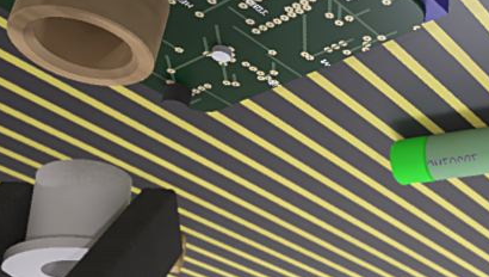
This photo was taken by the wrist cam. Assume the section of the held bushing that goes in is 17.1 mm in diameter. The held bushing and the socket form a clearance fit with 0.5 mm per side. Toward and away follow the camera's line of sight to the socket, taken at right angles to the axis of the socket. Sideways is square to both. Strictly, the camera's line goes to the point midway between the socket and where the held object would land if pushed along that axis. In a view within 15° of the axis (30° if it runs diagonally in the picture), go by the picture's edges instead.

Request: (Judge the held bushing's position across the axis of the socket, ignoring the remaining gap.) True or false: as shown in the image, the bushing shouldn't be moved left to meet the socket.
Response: False
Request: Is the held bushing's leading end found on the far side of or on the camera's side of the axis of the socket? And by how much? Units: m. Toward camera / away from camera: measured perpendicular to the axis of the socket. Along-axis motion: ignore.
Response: Far side, 0.0100 m
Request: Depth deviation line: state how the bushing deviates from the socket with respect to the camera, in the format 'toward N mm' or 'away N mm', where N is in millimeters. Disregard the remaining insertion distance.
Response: away 10.0 mm
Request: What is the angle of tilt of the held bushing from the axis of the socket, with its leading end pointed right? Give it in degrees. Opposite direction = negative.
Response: -7
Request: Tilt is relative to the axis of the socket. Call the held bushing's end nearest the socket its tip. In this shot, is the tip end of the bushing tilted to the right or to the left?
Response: It's tilted to the left.
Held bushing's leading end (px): (85,179)
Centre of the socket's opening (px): (82,50)
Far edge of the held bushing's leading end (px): (79,197)
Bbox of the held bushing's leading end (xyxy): [36, 159, 131, 197]
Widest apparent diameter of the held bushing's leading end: 96 px
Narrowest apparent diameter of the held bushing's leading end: 38 px
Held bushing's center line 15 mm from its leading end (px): (76,248)
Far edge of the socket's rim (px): (76,71)
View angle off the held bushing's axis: 64°
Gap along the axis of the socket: 0.0229 m
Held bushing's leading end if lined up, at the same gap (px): (48,149)
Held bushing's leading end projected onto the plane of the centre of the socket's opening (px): (113,84)
